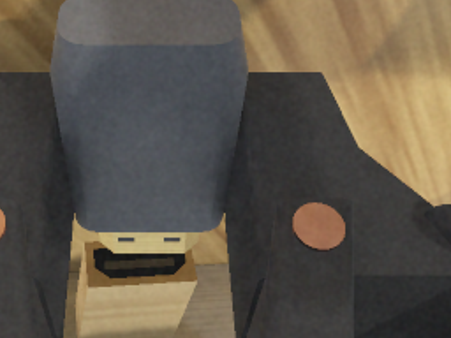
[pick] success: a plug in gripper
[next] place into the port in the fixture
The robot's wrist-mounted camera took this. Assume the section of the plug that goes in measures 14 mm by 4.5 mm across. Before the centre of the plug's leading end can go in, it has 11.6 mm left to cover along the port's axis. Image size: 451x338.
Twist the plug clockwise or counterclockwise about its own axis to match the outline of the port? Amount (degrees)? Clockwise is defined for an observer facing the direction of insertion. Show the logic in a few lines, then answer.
Across its tip, its midline runs from [100, 239] to [198, 239]
Matched to the port, that would run from [100, 245] to [197, 233]
So it's rolled about 8° clockwise
Answer: 8° counterclockwise

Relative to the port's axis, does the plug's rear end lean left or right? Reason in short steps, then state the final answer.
Tip at [149, 239]
30 mm back along its center line: [149, 108]
If it were straight, that would be at [188, 102]
The difference has a component of 36.1 px left
At about 9.22 px/mm, that's 36.1 / 9.22 = 3.9 mm
Its rear end leans asin(3.9 / 30) = 7° that way, so its tip points right
Answer: Left

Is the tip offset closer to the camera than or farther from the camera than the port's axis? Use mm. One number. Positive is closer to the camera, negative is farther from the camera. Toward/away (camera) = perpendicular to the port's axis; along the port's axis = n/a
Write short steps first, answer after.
Tip at [149, 239], port at [140, 261]
Gap along the axis ≈ 11.6 mm
Pushed straight in, it lands at [138, 276]
Its miss has a component of 15.2 px closer to the camera
Scale that way ≈ 5.81 px/mm
Offset = 15.2 / 5.81 = 2.6 mm
Answer: 2.6

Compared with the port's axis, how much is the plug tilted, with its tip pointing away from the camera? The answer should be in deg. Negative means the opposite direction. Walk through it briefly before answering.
If it were straight, the plug would be seen about 30° from end-on
It's seen about 27° from end-on
Its rear end leans 30 - 27 = 3° closer to the camera, so its tip points farther from the camera
Answer: 3

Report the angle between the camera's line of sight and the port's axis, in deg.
29

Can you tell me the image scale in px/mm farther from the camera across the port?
5.7

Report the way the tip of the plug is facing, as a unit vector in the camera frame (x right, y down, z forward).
[0.00, 0.64, 0.77]
